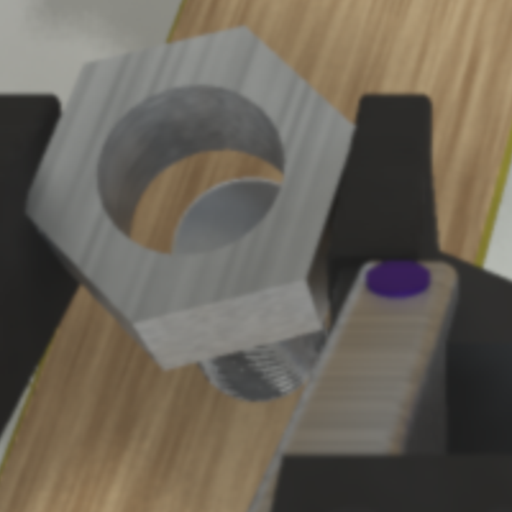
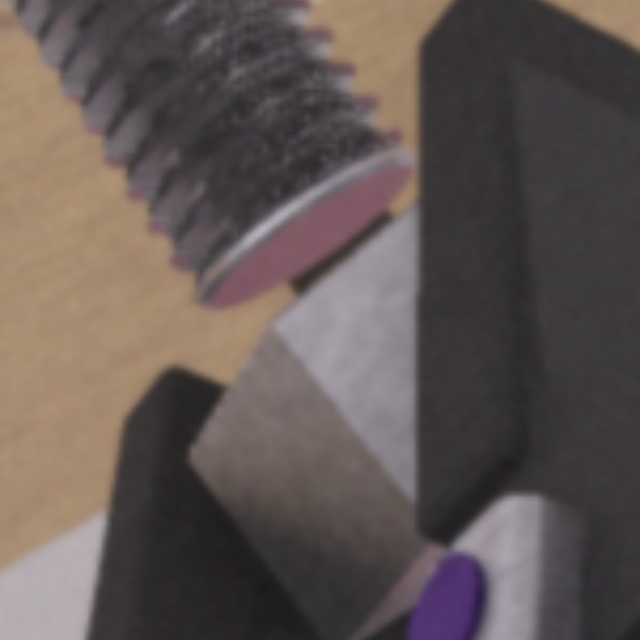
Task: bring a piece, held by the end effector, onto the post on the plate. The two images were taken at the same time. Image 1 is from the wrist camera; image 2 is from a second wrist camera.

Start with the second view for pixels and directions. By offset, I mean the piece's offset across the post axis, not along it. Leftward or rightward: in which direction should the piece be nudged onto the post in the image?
Leftward

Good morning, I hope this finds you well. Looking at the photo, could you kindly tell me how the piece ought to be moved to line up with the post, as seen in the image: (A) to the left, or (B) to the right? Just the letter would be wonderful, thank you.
A

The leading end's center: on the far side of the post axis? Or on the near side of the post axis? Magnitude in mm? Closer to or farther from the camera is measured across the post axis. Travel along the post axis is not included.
2 mm to the near side

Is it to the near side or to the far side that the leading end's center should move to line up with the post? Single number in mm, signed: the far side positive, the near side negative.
2

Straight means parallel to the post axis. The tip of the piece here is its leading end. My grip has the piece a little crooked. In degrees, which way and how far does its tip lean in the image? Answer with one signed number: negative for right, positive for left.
5°

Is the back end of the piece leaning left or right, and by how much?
Right, 5°

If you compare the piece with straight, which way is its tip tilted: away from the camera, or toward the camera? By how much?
Away from the camera, 3 degrees

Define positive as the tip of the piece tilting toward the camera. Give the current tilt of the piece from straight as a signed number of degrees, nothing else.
-3
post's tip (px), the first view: (249, 247)
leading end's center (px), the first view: (216, 227)
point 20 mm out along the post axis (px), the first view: (241, 165)
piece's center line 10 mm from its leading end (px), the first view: (198, 184)
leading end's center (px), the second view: (391, 284)
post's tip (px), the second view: (313, 238)
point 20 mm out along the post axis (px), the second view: (507, 530)
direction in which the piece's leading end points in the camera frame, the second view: [-0.64, -0.69, 0.34]
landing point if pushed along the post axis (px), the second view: (341, 210)
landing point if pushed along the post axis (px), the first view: (219, 246)

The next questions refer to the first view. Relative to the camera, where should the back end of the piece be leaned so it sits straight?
Toward the camera

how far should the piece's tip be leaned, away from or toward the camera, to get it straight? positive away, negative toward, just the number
+2°
